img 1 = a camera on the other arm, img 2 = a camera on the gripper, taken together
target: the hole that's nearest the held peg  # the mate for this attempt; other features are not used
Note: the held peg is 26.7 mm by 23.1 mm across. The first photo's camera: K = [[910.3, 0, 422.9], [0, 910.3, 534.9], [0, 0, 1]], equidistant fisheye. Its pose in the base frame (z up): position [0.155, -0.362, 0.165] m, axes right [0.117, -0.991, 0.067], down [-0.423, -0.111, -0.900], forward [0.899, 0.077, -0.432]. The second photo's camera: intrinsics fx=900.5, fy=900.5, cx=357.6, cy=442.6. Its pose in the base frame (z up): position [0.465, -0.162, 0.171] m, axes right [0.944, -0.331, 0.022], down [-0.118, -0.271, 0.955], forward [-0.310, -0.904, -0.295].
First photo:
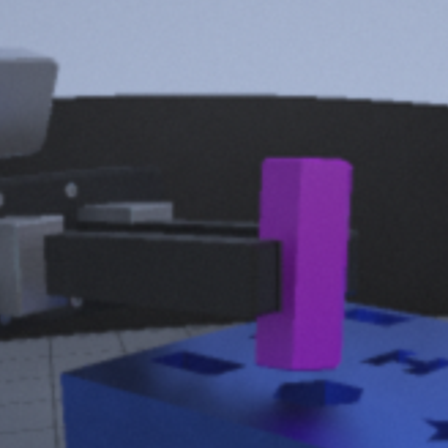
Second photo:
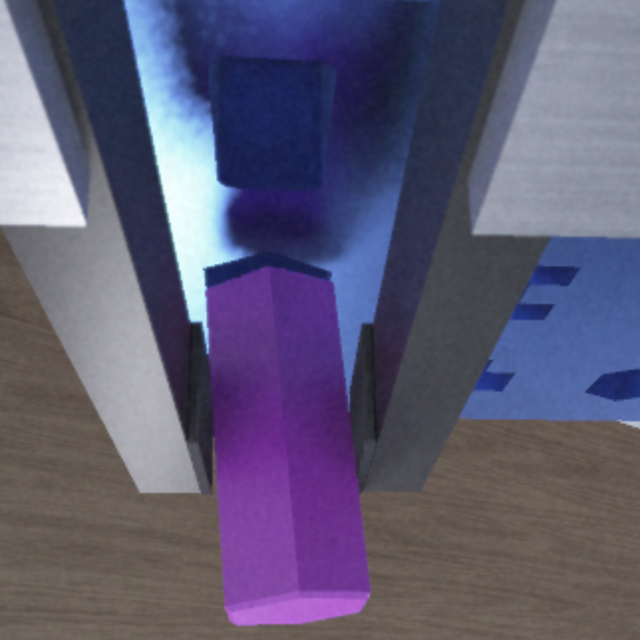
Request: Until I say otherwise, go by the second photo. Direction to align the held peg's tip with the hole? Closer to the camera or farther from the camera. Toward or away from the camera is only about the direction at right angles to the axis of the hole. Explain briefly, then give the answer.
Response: The second photo: tip at (270, 300), hole at (267, 286)
The first photo: tip at (299, 364), hole at (318, 392)
Let g be the gap along the axis, d the offset away from the second photo's camera, and s the offset to the right in the second photo
s ≈ 0.5 mm
In the second photo it looks 2.5 mm out along the axis: 0.89 g + 0.45 d = 2.5
In the first photo it looks -5.8 mm across the axis (right is positive): 0.8 d + 0.61 s = -5.8
Solving: g = 6.7 mm, d = -7.6 mm
So: farther
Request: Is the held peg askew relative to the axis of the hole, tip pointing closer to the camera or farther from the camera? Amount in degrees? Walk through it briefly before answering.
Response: If it were straight, the held peg would be seen about 64° from end-on
It's seen about 61° from end-on
Its tail end leans 64 - 61 = 3° closer to the camera, so its tip points farther from the camera
So: farther, 3°
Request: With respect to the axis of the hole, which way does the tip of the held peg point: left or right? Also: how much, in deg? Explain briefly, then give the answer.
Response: Tip at (270, 300)
50 mm back along its center line: (294, 563)
If it were straight, that would be at (268, 567)
The difference has a component of 25.6 px right
At about 5.94 px/mm, that's 25.6 / 5.94 = 4.3 mm
Its tail end leans asin(4.3 / 50) = 5° that way, so its tip points left
So: left, 5°
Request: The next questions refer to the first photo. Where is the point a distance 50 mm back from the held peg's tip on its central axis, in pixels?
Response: (306, 189)
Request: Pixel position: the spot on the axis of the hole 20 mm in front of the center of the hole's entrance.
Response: (320, 324)
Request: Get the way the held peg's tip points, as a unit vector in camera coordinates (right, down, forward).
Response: [-0.06, 0.94, 0.34]
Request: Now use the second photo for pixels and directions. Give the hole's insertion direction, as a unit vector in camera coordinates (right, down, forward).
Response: [-0.02, -0.96, 0.29]
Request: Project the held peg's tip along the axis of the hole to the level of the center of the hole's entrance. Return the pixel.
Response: (270, 268)
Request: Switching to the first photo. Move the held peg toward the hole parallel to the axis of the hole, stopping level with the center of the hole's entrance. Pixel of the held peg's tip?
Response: (298, 387)
